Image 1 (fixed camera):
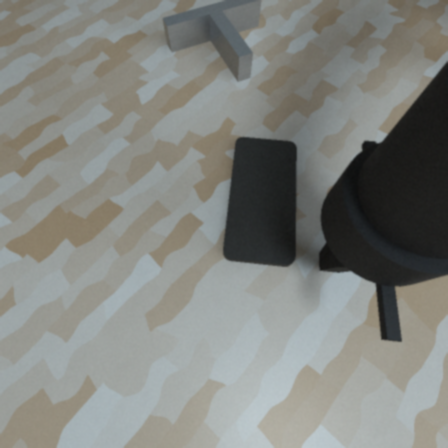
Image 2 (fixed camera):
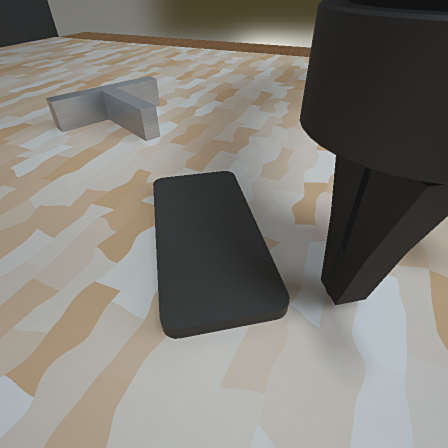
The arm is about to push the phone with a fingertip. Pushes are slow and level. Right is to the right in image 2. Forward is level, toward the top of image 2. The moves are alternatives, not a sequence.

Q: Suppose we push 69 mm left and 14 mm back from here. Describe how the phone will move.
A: It slides, and turns clockwise by about 25° (seen from above).

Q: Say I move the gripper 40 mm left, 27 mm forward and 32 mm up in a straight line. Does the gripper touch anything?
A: No.

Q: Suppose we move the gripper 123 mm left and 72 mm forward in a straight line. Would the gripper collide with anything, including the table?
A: Yes

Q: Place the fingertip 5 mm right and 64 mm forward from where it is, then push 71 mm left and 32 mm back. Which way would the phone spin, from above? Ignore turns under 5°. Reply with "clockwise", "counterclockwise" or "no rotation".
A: clockwise

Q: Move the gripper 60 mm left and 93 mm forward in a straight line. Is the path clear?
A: No.

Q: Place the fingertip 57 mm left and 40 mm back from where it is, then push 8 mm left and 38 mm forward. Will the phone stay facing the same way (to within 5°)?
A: Yes

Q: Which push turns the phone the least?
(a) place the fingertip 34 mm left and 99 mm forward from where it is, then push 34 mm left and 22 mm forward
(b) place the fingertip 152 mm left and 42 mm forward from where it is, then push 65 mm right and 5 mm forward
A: (b)

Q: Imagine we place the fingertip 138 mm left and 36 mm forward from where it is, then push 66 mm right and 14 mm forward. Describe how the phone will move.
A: It slides along with almost no turn.

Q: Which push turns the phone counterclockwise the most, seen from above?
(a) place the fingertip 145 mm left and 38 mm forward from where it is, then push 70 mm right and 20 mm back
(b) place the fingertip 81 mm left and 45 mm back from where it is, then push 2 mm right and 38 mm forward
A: (a)

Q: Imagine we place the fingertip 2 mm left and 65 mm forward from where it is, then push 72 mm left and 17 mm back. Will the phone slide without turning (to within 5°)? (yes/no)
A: yes

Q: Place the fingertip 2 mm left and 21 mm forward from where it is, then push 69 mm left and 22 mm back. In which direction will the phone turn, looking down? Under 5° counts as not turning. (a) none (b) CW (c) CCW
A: b

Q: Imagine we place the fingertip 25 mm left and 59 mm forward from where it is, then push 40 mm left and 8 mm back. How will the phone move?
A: It slides along with almost no turn.

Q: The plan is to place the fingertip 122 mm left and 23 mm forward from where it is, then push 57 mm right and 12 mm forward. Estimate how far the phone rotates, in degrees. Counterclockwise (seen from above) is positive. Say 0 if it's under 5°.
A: 20
